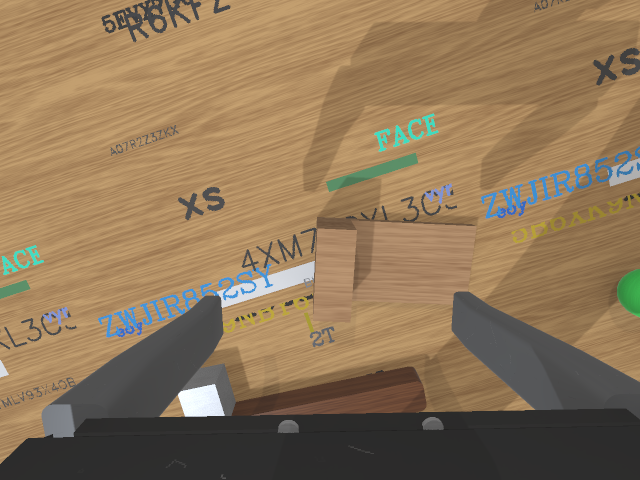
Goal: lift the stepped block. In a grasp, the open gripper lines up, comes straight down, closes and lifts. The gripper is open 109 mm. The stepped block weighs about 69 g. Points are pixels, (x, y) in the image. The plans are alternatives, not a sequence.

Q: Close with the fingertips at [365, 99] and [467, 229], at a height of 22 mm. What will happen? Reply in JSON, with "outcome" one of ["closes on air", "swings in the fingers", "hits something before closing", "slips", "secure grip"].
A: {"outcome": "closes on air"}

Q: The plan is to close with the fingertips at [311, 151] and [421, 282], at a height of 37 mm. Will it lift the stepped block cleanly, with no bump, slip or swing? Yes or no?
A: No

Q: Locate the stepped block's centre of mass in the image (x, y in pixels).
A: [365, 264]
